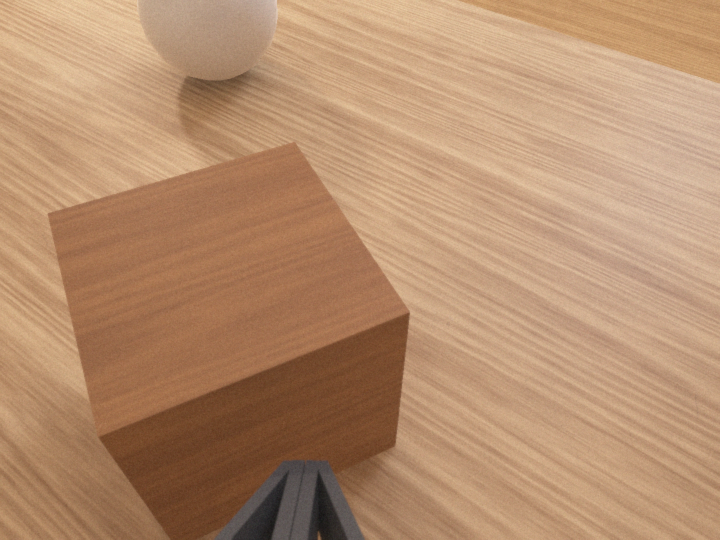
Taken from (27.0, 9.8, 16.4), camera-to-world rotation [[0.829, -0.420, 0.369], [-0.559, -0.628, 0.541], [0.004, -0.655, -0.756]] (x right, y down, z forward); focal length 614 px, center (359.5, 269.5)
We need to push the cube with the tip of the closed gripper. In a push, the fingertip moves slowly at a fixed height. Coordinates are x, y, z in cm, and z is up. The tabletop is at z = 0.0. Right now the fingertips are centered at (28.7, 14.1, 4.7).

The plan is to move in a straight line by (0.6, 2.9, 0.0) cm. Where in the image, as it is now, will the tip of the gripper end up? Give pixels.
(264, 368)

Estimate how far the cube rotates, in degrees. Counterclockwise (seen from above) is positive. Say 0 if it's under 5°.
0

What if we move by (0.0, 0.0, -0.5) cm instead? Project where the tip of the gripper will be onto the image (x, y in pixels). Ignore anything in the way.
(307, 499)

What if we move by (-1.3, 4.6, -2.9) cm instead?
(178, 415)

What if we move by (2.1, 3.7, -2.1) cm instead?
(307, 362)

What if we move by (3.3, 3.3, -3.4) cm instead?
(353, 374)
